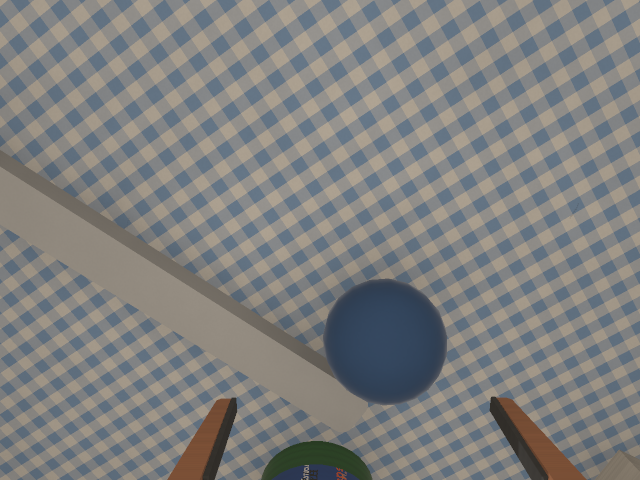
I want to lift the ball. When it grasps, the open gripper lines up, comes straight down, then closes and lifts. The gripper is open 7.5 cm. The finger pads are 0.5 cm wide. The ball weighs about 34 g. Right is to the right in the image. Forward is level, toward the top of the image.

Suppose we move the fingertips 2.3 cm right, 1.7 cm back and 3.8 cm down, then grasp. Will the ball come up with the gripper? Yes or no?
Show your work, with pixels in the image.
Open fingertips: (318, 382) and (507, 381)
Their height above the table: 2.6 cm
Way in: clear.
The fingers overlap it by 1.6 cm from their tips.
They only catch its edge, so the first finger pushes it aside.
Answer: No

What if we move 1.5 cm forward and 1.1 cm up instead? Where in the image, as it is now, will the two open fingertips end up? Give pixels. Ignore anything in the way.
(225, 379) and (512, 378)

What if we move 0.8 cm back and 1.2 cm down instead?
(245, 402) and (473, 402)

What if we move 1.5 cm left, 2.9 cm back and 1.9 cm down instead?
(210, 441) and (418, 440)

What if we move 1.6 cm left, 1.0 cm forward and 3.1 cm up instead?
(132, 448) and (474, 448)
